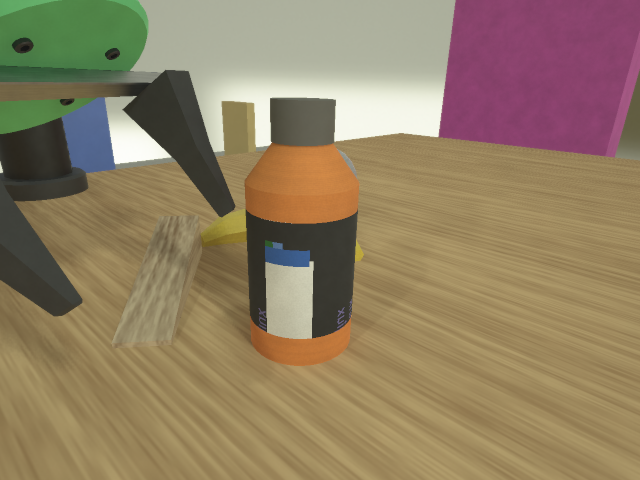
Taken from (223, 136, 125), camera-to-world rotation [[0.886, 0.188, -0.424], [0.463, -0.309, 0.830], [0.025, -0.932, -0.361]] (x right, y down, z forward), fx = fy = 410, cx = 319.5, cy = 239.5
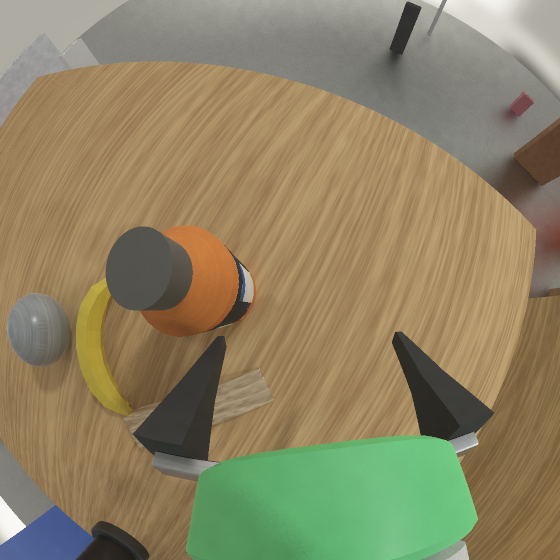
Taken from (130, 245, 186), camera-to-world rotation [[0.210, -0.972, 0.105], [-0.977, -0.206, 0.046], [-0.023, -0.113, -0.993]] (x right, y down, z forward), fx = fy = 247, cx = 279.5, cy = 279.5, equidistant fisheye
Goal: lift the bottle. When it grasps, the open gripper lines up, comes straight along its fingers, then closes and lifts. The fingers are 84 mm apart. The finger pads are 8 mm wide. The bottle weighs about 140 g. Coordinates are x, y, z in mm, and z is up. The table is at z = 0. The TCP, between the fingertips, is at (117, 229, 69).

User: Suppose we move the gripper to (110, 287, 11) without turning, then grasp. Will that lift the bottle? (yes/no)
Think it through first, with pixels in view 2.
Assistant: Open fingertips: (171, 320) and (281, 322)
Their height above the table: 11 mm
Way in: clear.
The fingers overlap it by 11 mm from their tips.
They meet a corner or a slope.
That's too steep for friction to hold.
Answer: no
